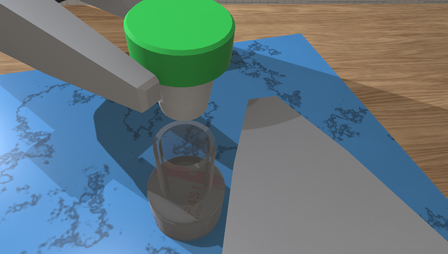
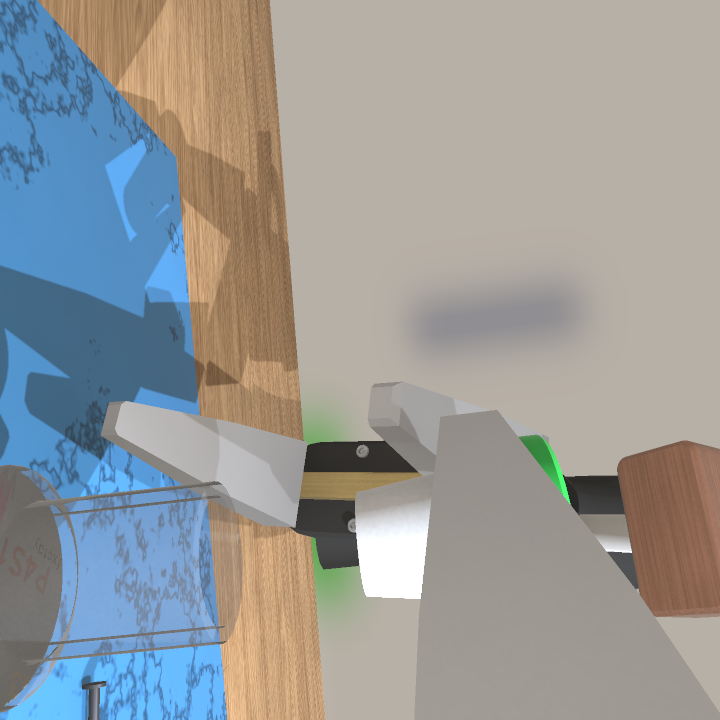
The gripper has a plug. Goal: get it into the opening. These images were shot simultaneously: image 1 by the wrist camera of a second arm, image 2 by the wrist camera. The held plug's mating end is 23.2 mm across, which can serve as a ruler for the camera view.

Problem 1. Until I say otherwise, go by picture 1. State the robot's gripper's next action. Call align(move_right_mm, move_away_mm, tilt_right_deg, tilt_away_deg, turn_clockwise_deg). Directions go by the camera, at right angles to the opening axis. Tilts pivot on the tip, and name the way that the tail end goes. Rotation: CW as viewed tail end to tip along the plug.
align(-0.2, -0.3, 0, 0, 0)
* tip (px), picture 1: [183, 102]
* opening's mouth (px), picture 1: [184, 143]
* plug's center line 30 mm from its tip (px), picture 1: [181, 34]
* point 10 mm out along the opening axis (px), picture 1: [184, 130]
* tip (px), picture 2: [362, 543]
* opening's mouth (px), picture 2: [220, 559]
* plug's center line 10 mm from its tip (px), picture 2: [416, 537]
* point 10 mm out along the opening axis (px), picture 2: [272, 554]
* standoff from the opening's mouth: 27 mm
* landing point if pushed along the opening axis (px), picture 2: [220, 558]
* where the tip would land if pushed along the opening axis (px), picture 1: [185, 143]
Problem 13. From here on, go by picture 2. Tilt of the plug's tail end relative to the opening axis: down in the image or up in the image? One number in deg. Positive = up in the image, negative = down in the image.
-0.2
